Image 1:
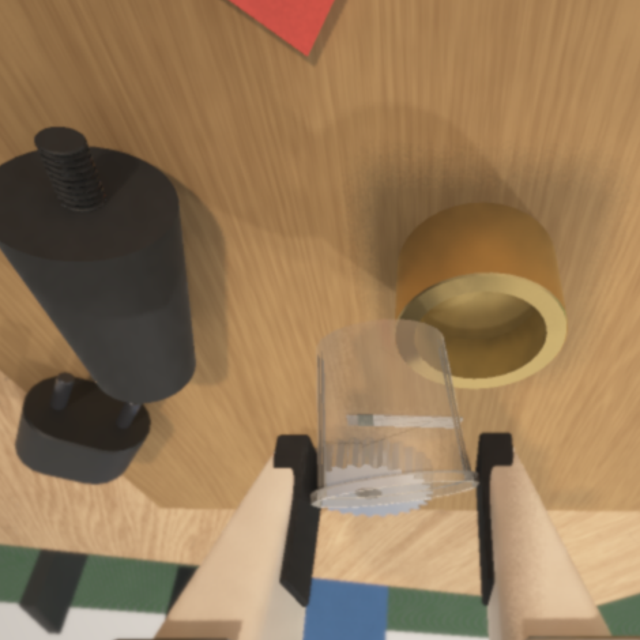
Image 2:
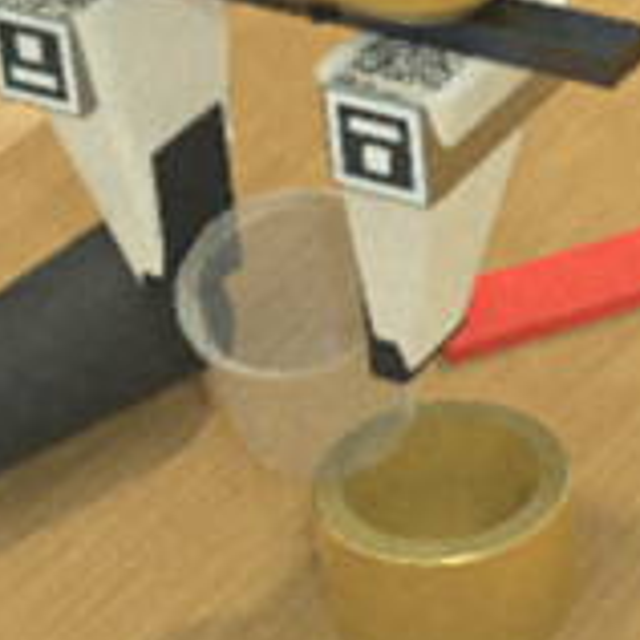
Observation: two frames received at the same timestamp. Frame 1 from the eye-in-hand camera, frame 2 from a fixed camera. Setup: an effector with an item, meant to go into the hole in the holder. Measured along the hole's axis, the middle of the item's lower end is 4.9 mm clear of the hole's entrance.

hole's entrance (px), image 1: [480, 340]
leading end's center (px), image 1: [380, 347]
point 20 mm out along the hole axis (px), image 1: [484, 410]
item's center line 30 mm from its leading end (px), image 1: [395, 476]
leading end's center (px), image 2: [327, 403]
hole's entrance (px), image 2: [441, 477]
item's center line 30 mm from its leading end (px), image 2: [296, 296]
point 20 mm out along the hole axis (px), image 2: [429, 376]
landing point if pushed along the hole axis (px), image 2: [330, 427]
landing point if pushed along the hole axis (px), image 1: [381, 331]

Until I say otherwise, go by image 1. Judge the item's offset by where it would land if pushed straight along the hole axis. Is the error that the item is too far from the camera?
No

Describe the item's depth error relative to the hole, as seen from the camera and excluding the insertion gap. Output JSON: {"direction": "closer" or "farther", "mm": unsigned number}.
{"direction": "closer", "mm": 3}

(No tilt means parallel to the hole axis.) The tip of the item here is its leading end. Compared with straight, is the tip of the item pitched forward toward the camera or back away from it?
The tip is pitched forward toward the camera.

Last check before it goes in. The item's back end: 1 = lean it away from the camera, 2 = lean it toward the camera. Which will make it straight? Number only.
2

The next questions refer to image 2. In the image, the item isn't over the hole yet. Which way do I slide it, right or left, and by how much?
Right, 17 mm

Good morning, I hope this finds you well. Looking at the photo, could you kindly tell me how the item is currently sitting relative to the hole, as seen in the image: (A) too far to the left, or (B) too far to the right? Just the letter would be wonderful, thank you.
A

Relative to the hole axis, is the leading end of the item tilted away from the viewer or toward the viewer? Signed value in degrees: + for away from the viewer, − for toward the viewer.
19

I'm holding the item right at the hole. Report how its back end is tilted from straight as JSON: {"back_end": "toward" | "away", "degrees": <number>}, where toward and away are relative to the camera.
{"back_end": "toward", "degrees": 19}
